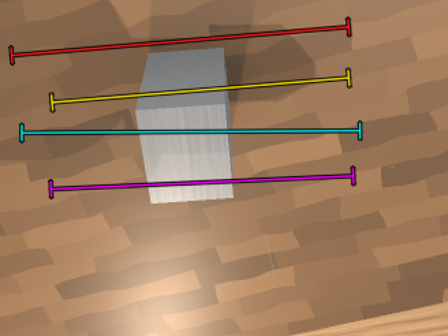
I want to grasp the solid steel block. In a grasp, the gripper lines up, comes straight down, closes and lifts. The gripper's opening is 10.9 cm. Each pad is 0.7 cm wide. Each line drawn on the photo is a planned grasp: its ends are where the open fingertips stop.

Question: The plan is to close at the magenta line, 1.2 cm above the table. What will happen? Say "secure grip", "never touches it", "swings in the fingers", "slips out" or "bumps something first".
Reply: never touches it
